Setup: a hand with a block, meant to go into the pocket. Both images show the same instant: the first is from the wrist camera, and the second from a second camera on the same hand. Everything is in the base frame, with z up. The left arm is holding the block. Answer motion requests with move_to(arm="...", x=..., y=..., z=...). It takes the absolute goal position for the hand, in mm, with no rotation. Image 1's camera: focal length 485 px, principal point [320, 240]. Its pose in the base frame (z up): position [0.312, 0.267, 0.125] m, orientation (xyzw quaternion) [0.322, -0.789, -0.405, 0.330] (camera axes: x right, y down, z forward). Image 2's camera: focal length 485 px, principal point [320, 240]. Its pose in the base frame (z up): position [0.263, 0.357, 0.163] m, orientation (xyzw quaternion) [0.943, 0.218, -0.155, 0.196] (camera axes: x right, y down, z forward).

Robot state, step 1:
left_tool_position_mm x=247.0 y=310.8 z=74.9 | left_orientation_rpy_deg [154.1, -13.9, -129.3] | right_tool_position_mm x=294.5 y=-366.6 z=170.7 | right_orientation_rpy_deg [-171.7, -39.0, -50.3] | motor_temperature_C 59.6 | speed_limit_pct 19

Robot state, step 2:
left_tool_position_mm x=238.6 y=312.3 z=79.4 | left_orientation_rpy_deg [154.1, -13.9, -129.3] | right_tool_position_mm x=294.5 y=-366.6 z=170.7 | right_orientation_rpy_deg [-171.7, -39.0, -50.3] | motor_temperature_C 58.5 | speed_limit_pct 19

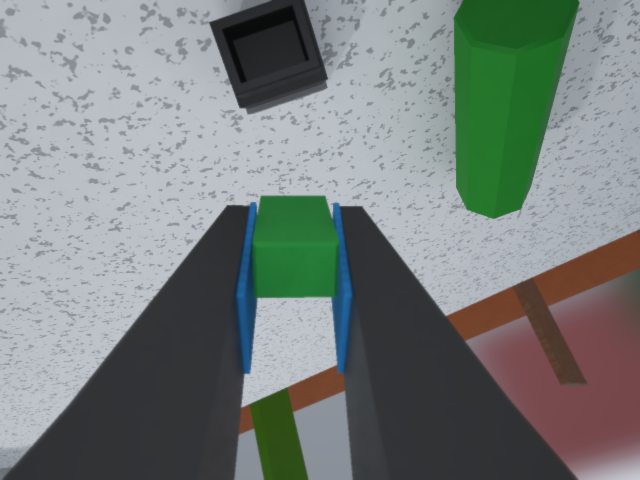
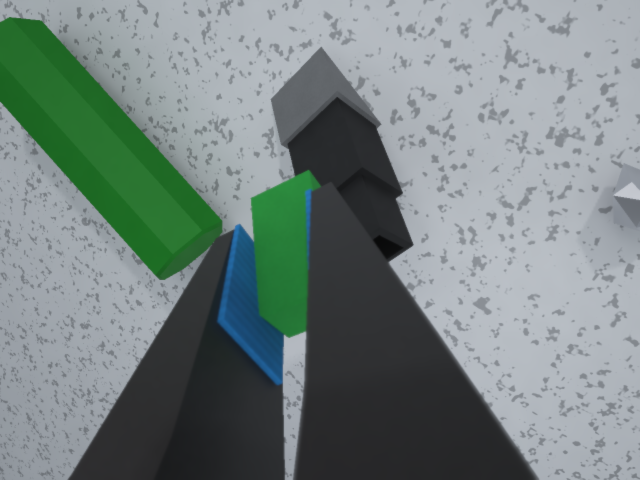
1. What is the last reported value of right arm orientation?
[-171.7, -39.0, -50.3]
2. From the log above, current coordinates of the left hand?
x=238.6 y=312.3 z=79.4
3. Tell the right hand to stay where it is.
move_to(arm="right", x=294.5, y=-366.6, z=170.7)
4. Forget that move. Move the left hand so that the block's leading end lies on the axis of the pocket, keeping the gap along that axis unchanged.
move_to(arm="left", x=257.5, y=295.9, z=52.9)
